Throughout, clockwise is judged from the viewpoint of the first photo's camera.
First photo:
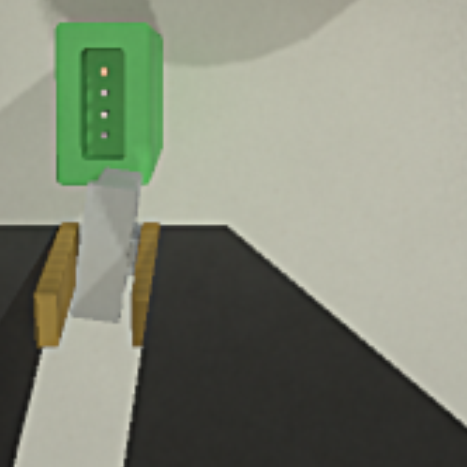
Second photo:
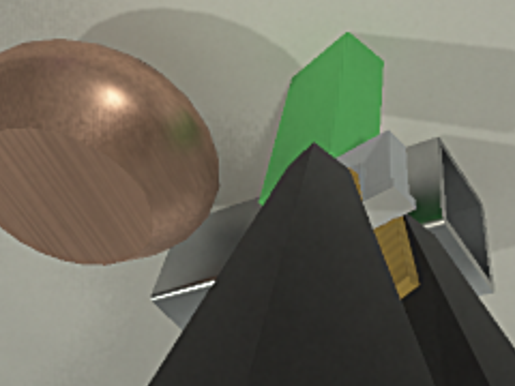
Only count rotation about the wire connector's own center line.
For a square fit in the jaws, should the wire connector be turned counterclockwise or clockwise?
counterclockwise
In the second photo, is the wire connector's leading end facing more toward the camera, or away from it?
away
